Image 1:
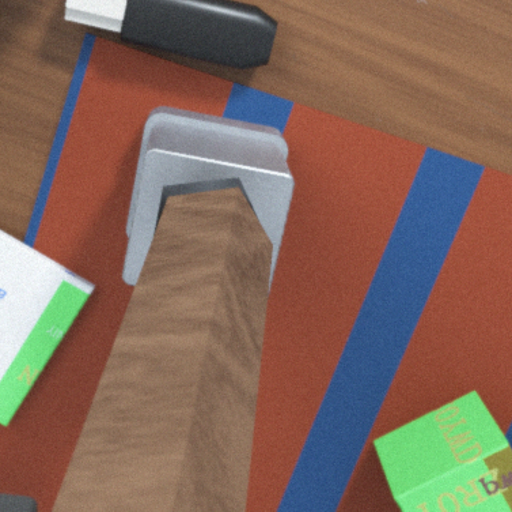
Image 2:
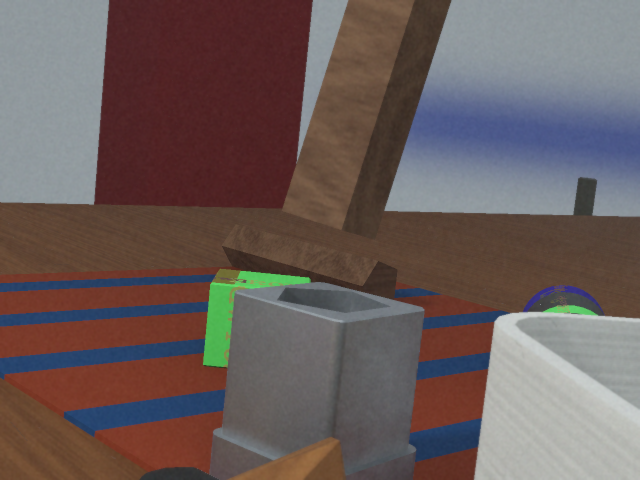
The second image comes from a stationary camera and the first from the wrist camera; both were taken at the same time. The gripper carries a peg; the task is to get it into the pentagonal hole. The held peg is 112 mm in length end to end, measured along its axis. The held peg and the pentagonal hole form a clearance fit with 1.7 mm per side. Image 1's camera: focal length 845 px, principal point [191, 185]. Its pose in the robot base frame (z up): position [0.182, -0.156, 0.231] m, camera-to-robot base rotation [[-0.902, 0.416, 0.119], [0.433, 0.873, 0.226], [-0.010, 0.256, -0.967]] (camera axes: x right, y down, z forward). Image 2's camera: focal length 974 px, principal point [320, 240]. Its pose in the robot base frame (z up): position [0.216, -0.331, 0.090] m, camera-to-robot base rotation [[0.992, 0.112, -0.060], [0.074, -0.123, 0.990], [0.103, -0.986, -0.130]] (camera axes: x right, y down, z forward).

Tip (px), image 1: [213, 235]
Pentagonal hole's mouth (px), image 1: [207, 231]
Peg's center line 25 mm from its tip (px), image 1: [197, 302]
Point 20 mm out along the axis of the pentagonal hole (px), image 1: [207, 261]
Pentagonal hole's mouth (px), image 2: [330, 299]
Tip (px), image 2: [323, 223]
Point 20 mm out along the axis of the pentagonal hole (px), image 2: [339, 216]
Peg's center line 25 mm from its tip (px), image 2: [356, 121]
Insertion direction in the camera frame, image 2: [-0.10, 0.99, 0.13]
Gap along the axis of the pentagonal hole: 18.4 mm
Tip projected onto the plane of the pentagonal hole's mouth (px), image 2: [315, 301]
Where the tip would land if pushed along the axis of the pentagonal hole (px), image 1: [212, 210]
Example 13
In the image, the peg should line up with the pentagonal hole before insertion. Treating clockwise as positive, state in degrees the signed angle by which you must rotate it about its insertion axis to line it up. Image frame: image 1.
+4°
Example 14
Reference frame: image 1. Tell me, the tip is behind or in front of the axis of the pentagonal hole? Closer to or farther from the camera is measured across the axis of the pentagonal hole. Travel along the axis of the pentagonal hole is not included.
In front
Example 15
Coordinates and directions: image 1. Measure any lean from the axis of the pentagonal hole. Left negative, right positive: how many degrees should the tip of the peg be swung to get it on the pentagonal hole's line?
-8°
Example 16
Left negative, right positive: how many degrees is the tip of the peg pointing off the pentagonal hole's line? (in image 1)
8°
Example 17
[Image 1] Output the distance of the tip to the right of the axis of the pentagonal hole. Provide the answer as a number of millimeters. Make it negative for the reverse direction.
+1.3
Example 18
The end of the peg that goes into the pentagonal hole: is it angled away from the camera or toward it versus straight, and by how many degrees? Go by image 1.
Toward the camera, 10°
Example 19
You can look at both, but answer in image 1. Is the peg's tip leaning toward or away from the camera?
It's leaning toward the camera.
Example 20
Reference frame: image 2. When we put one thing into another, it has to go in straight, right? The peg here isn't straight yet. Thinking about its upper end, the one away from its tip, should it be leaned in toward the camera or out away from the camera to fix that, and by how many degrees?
In toward the camera, 6 degrees.
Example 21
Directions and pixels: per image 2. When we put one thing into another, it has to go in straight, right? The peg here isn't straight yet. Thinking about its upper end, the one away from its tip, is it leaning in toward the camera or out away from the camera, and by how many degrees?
Out away from the camera, 6 degrees.
